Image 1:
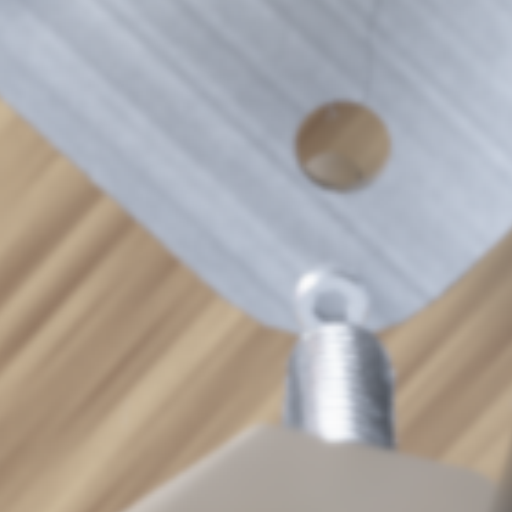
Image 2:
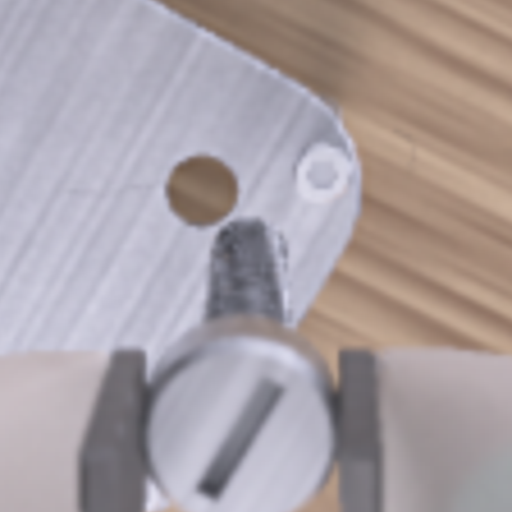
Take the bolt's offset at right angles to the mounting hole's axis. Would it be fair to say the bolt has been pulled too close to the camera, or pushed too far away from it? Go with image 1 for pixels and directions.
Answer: pushed

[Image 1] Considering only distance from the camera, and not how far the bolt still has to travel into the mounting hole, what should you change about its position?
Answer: Move it closer to the camera
